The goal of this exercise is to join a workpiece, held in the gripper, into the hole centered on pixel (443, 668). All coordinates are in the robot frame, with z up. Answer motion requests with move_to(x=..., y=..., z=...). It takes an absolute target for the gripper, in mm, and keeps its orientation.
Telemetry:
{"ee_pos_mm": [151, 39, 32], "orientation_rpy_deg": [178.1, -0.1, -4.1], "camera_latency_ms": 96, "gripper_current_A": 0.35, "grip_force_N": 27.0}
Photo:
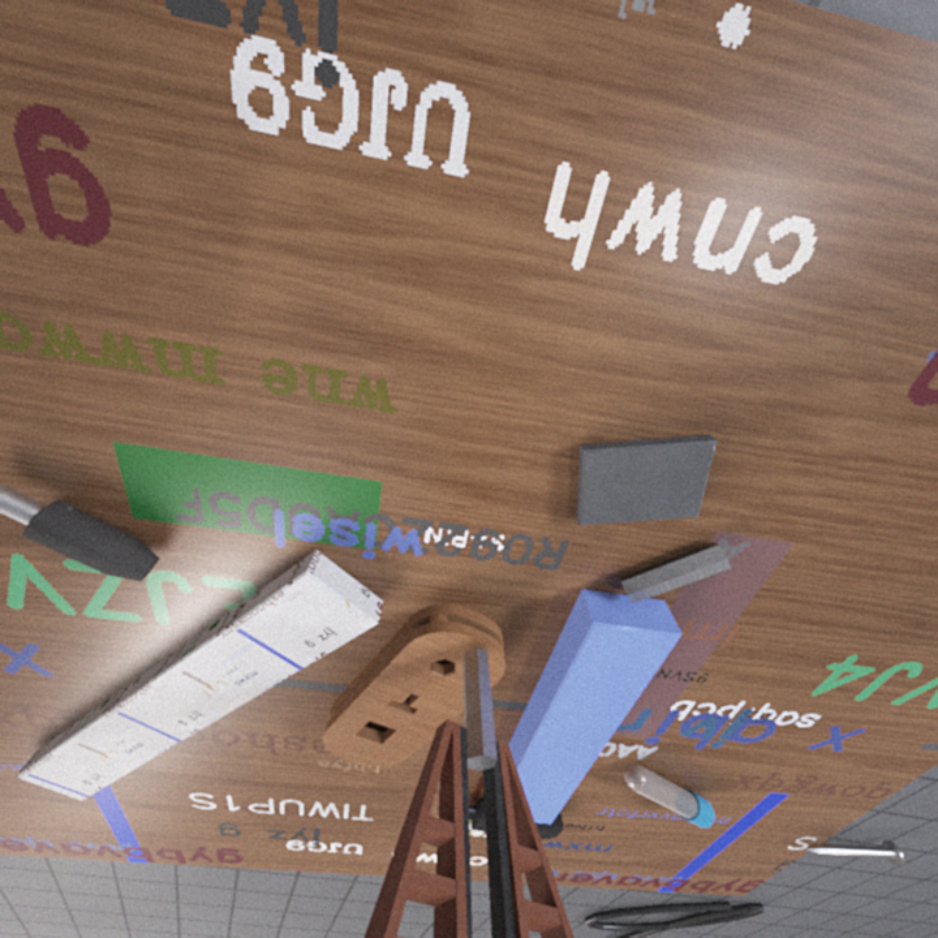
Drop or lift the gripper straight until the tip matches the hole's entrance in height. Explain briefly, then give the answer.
Now at [151, 39, 32]
Move by [0, 0, -2]
x: 151 + 0 = 151
y: 39 + 0 = 39
z: 32 - 2 = 30
Answer: move_to(x=151, y=39, z=30)
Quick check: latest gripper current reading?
0.35 A
